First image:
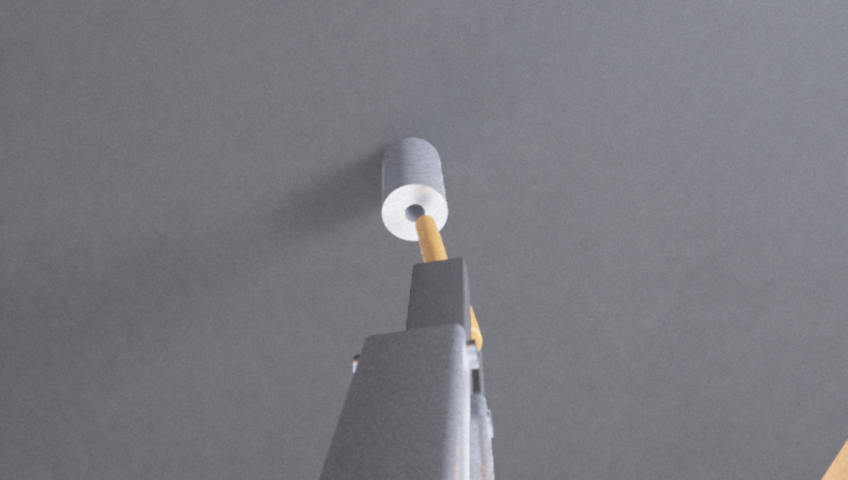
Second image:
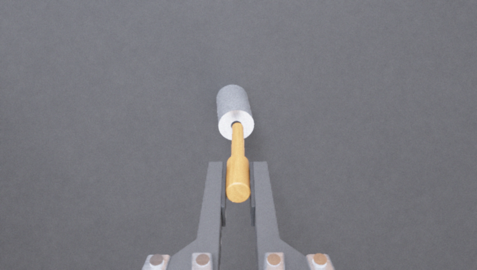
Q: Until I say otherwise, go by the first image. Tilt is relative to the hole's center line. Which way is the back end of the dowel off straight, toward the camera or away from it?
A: Toward the camera, by 5°.
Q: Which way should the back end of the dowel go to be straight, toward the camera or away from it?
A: Away from the camera, by 5°.
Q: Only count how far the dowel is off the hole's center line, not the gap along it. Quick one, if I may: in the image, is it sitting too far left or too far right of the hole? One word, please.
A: right
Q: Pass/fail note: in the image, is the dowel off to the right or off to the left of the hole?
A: Off to the right
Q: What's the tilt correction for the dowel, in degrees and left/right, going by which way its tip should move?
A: 5° right
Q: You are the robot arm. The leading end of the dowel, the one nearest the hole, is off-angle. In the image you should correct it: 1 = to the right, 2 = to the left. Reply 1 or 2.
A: 1
